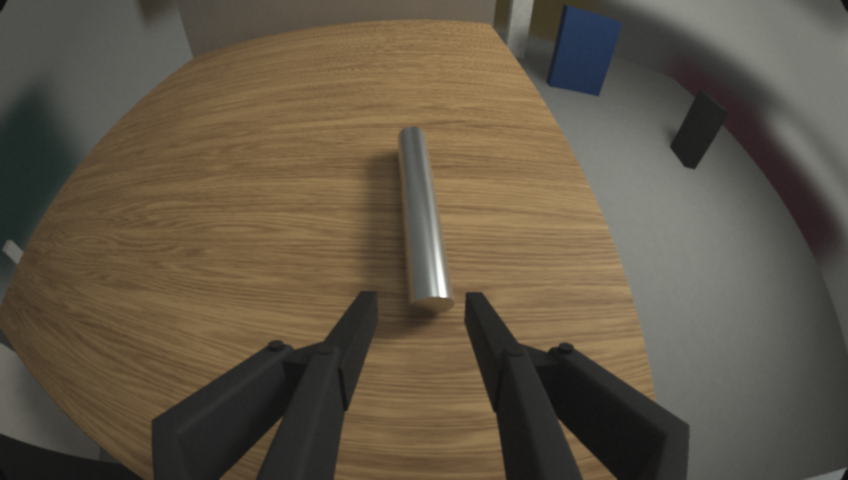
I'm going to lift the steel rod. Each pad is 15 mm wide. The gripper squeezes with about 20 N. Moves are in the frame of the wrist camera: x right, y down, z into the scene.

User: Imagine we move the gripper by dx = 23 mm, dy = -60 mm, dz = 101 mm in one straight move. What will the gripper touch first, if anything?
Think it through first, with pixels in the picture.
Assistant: Path of the gripper's tip: [421, 307] to [451, 203]
Height above the table: 64 mm to 19 mm
After 82 mm, a finger hits the steel rod at [415, 235].
Answer: The steel rod

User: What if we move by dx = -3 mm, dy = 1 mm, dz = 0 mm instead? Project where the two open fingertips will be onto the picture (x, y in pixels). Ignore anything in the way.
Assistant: [370, 309] and [457, 310]

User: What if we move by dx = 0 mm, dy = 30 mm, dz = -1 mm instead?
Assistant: [379, 367] and [463, 368]
